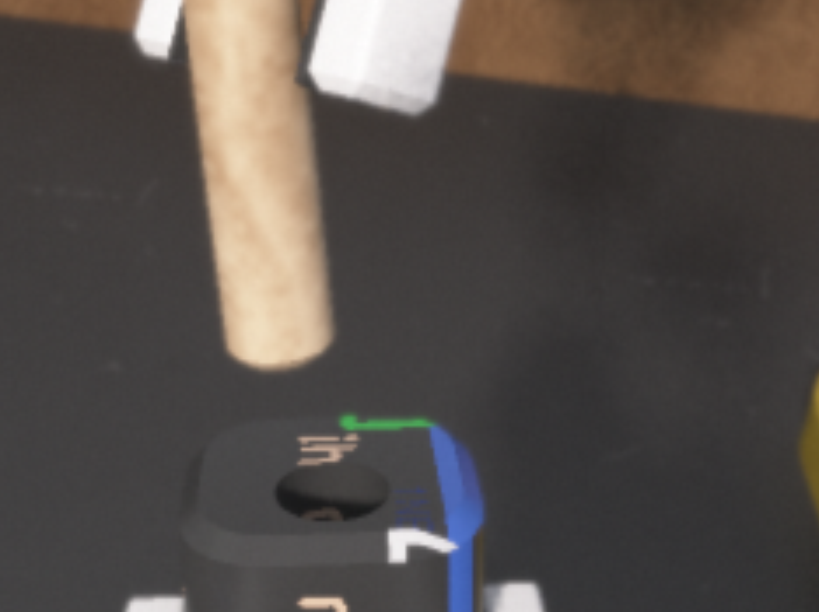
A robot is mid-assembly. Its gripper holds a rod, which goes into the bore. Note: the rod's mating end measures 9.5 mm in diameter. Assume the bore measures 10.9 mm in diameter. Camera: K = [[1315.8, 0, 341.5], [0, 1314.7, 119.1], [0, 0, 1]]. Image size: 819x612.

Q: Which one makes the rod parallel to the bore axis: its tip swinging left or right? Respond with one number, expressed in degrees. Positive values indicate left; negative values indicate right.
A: 4
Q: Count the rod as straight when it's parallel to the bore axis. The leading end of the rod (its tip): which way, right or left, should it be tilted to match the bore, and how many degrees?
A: Left, 4°
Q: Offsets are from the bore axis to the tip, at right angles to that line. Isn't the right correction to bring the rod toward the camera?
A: No
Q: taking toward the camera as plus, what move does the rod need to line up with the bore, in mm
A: -2.8 mm
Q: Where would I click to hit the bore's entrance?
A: (332, 490)
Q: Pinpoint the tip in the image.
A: (282, 351)
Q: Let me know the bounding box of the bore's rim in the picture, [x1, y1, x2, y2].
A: [274, 461, 390, 521]
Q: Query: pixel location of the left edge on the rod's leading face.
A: (242, 355)
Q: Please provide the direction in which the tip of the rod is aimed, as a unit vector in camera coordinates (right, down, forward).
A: [0.09, 0.96, 0.28]
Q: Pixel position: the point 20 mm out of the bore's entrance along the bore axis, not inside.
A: (325, 290)
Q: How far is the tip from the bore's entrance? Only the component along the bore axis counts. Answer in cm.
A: 1.55 cm
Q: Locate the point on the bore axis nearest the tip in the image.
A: (327, 336)
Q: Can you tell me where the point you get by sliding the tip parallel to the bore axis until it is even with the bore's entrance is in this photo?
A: (288, 508)
